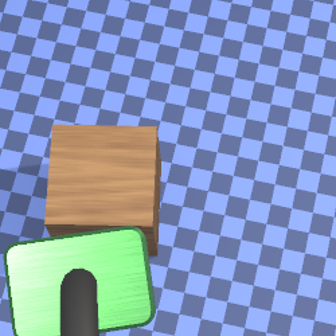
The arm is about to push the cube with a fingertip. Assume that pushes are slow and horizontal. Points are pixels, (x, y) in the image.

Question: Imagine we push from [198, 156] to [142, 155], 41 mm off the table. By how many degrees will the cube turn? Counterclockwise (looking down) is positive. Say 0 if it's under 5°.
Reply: 9
